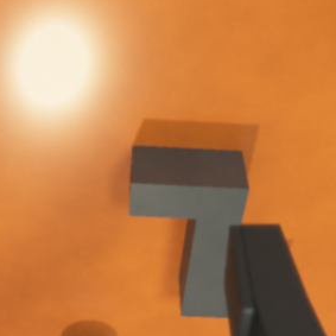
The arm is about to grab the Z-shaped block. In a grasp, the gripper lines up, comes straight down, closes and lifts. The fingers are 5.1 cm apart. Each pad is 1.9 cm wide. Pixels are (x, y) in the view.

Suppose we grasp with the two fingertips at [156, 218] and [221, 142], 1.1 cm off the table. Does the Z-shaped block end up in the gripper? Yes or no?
Yes
